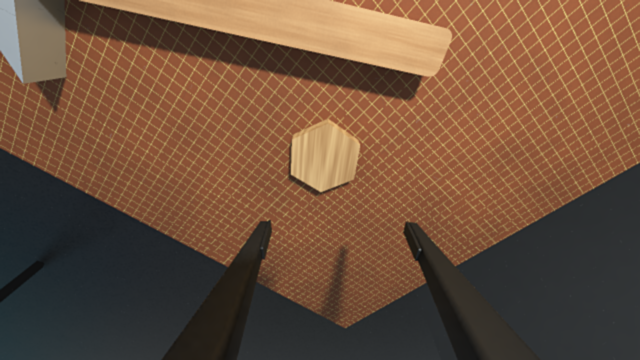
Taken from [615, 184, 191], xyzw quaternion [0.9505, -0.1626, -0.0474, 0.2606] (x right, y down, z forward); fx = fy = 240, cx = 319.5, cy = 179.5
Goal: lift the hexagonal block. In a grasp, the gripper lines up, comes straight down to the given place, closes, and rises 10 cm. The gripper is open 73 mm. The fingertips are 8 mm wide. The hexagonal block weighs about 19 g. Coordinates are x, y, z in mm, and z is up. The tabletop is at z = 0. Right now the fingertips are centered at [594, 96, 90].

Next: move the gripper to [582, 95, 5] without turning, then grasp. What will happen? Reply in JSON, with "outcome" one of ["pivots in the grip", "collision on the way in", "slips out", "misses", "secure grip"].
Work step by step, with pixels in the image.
Open fingertips: [277, 163] and [361, 164]
Their height above the table: 5 mm
Way in: clear.
The fingers overlap it by 7 mm from their tips.
Width at the pads: 54 mm
Once gripped, the pads press on it about 5° from head-on.
Weight: about 19 g
Center of mass: [324, 157], 7 mm horizontally from the middle of where it's gripped
The pads can hold that.
Answer: {"outcome": "secure grip"}
